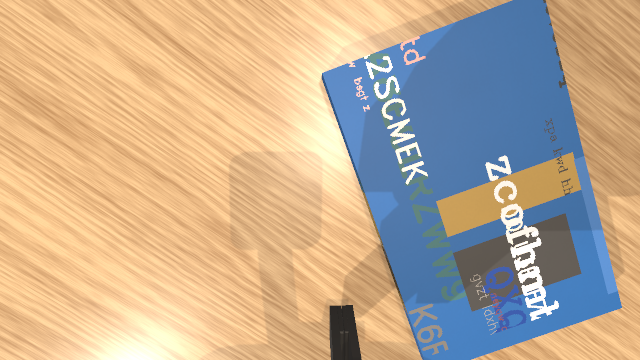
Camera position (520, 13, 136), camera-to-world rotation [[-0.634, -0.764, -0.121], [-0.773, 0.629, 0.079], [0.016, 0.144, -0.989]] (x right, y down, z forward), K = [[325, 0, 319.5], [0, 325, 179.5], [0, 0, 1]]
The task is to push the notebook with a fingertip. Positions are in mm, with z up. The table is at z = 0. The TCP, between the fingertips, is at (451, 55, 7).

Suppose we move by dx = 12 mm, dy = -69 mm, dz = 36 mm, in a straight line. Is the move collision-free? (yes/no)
yes
